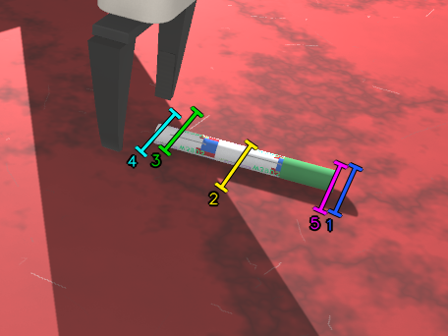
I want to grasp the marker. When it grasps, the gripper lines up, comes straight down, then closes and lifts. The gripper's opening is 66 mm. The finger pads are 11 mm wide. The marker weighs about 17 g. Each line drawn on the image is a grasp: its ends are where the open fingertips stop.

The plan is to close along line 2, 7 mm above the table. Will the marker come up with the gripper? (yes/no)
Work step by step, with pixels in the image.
Open fingertips: [221, 187] and [251, 144]
Way in: clear.
The fingers overlap it by 9 mm from their tips.
Width at the pads: 15 mm
Once gripped, the pads press on it head-on.
Weight: about 17 g
Center of mass: [244, 157], 1 mm horizontally from the middle of where it's gripped
The pads can hold that.
Answer: yes
